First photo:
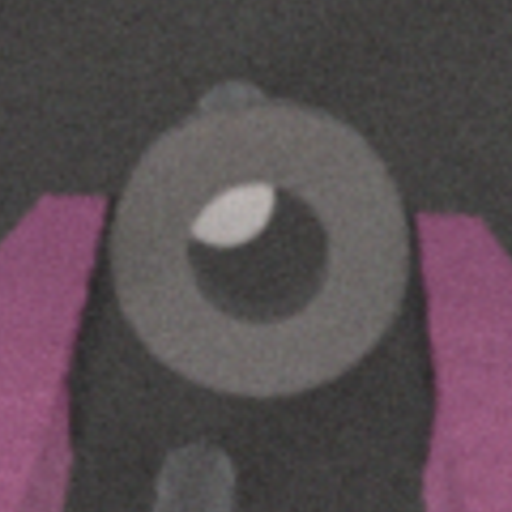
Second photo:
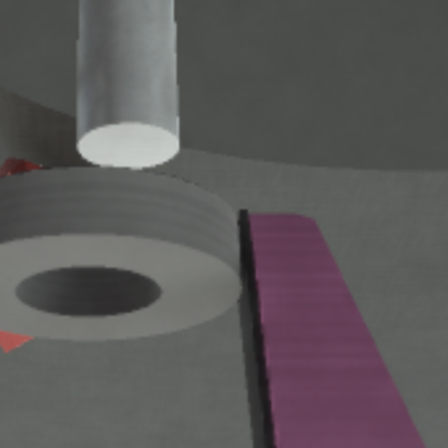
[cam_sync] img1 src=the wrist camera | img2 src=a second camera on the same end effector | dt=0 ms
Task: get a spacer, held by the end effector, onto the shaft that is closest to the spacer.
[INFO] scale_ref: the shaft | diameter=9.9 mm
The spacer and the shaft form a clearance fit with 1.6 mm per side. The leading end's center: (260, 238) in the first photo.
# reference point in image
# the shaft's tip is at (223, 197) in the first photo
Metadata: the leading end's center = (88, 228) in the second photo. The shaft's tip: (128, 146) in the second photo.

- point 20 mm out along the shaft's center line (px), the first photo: (215, 248)
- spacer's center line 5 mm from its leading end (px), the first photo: (259, 252)
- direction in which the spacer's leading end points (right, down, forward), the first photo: [0.07, -0.25, 0.97]
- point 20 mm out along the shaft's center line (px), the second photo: (132, 350)
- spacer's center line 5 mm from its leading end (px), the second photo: (88, 280)
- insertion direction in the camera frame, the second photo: [0.00, -0.86, 0.51]
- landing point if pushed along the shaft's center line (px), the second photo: (88, 138)
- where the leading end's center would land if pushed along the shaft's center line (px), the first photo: (261, 215)

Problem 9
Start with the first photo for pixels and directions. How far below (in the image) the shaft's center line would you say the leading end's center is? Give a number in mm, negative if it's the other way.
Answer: 1.8

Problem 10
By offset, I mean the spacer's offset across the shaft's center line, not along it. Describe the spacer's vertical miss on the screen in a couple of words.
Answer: Too far down
